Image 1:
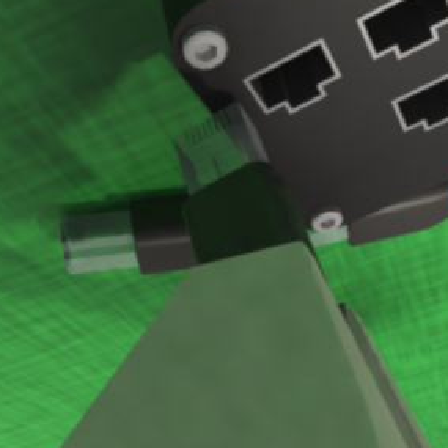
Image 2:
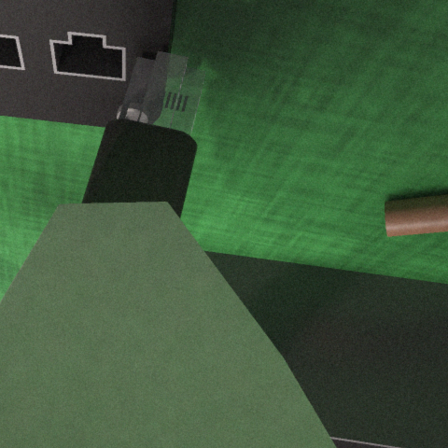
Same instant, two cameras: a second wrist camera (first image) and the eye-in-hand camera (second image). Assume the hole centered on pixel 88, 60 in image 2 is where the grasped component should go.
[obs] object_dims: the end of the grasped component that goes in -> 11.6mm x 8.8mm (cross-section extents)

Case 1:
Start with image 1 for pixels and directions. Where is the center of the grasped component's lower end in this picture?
[214, 132]
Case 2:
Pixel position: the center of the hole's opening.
[292, 78]
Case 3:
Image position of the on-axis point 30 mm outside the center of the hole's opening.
[338, 234]
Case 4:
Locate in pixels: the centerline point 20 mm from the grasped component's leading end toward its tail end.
[246, 227]
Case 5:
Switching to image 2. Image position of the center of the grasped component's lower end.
[169, 76]
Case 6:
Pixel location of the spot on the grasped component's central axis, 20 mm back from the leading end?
[143, 173]
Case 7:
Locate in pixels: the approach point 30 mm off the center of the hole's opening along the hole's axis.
[56, 208]
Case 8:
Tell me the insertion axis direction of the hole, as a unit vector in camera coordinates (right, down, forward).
[0.15, -0.91, 0.39]
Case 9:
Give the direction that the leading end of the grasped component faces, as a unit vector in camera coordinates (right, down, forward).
[0.25, -0.89, 0.38]
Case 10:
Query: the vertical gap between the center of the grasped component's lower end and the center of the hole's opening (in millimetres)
2 mm
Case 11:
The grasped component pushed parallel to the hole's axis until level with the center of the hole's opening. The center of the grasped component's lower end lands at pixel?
[171, 67]
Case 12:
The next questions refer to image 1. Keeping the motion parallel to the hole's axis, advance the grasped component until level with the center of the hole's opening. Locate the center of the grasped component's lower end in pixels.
[212, 122]
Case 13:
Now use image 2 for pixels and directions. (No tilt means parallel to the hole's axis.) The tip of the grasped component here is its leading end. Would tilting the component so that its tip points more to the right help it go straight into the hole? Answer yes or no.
no
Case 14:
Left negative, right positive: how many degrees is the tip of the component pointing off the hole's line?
6°
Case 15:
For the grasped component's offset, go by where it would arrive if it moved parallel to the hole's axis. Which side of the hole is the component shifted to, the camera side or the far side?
The camera side, 2 mm.
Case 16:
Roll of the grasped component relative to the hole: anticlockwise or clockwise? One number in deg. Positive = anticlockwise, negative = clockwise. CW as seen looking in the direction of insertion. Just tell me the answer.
-2
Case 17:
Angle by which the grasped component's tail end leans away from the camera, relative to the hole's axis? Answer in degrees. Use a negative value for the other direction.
+1
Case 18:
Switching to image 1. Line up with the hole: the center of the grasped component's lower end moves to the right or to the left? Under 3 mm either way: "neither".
Right
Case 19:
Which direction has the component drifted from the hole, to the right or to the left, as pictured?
It has drifted to the left.
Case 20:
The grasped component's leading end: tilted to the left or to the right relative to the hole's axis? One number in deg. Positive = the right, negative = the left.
-5
